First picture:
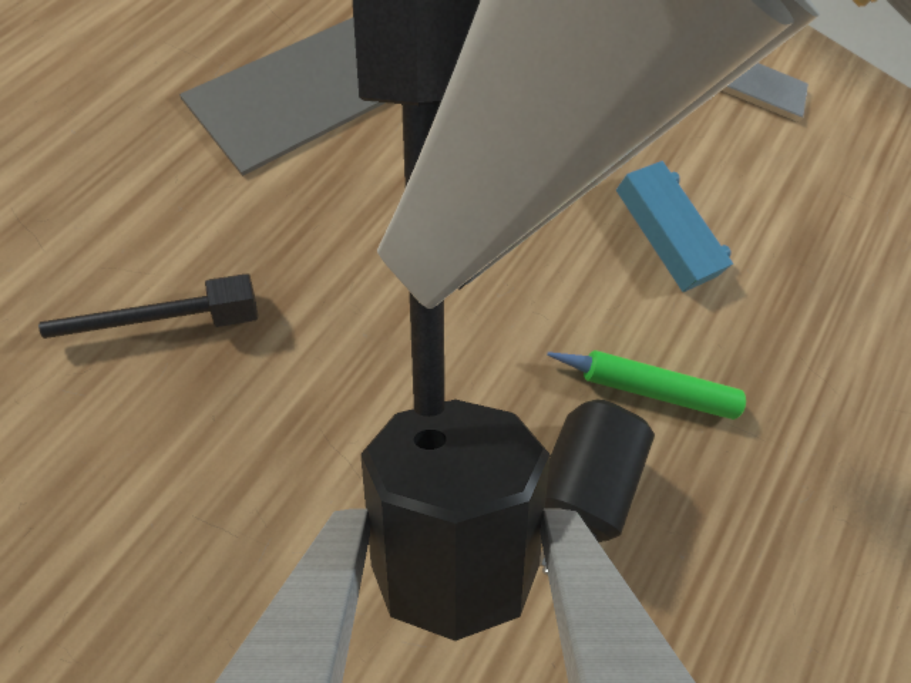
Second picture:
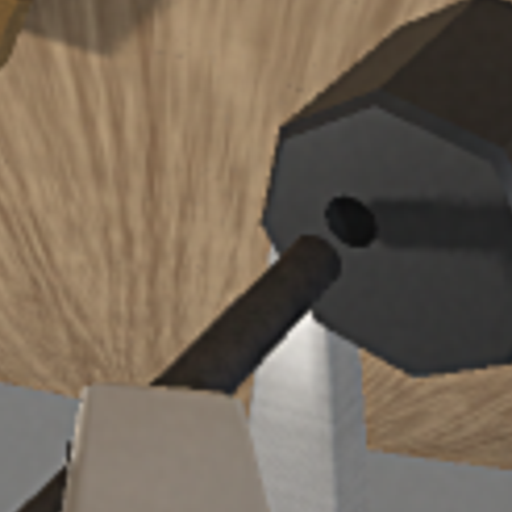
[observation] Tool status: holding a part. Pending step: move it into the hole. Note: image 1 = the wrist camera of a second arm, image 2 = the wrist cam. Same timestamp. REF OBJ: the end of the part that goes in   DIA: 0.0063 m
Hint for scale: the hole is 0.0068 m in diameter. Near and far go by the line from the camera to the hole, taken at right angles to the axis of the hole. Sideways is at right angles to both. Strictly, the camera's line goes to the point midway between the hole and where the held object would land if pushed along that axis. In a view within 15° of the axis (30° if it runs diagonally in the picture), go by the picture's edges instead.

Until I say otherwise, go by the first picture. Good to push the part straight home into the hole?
Yes. It's lined up and straight, so slide it straight in.
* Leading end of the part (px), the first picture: (429, 407)
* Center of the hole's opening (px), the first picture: (430, 439)
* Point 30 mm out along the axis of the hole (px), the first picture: (426, 308)
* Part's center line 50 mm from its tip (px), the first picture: (423, 151)
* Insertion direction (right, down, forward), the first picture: [0.00, 0.87, 0.49]
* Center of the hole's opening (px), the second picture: (351, 222)
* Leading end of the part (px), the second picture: (316, 259)
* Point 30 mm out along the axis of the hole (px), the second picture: (200, 381)
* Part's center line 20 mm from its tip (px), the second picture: (212, 368)
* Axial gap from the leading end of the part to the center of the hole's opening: 8 mm
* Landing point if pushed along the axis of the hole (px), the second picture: (351, 222)
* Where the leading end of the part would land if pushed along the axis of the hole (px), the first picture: (430, 439)
